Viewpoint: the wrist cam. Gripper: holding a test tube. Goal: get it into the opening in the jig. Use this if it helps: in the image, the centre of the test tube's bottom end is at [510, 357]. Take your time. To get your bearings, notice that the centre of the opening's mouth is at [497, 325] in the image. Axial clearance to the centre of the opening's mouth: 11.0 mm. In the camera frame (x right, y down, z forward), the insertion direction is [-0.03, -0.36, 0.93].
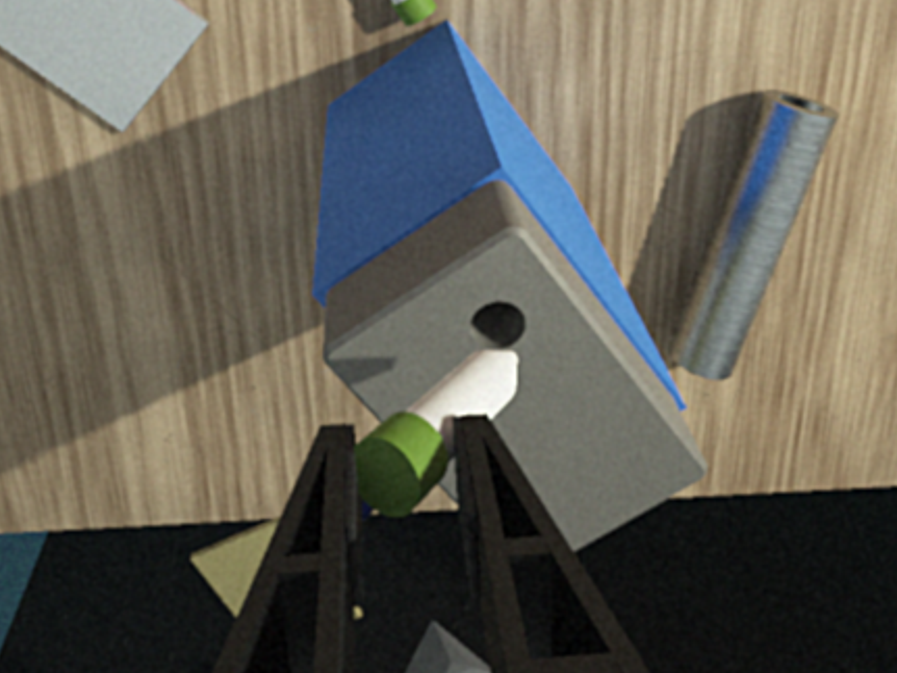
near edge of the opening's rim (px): [491, 302]
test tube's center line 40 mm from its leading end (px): [394, 467]
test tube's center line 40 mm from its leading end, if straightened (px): [556, 531]
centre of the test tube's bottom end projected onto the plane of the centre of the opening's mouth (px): [501, 322]
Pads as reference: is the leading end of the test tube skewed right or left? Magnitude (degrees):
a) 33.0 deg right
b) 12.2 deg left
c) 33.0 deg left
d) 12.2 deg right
a
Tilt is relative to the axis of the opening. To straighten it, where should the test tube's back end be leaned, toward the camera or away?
It should be leaned away from the camera.
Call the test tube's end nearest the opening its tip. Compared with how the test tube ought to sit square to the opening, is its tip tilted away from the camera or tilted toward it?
Away from the camera
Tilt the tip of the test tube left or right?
Left
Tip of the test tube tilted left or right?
Right
